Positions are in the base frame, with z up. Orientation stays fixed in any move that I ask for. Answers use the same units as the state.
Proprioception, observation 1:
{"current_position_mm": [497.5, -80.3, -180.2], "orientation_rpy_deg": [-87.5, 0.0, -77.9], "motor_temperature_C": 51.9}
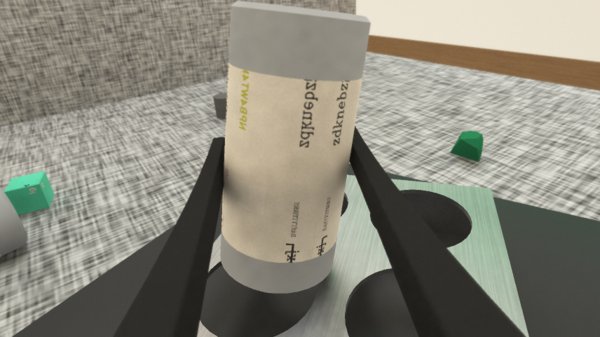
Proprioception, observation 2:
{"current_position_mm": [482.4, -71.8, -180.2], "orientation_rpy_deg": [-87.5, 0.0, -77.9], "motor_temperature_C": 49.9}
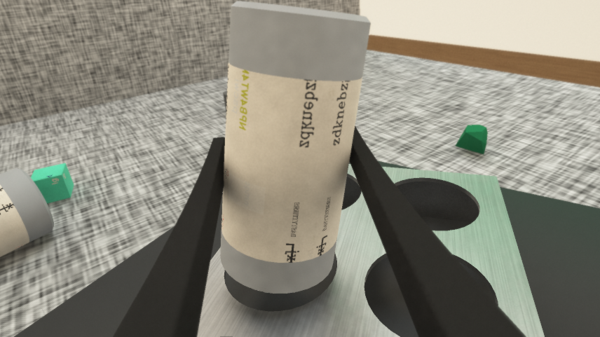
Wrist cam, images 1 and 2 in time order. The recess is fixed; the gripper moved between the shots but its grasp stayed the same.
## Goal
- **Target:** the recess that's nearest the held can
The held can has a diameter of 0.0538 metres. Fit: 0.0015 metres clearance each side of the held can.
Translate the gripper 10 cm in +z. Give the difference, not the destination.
[0.0, 0.0, 100.0]
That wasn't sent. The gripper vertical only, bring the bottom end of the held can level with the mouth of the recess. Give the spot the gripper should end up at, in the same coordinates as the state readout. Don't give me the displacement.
[482.4, -71.8, -189.5]
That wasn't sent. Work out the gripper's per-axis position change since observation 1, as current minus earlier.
[-15.1, 8.5, 0.0]
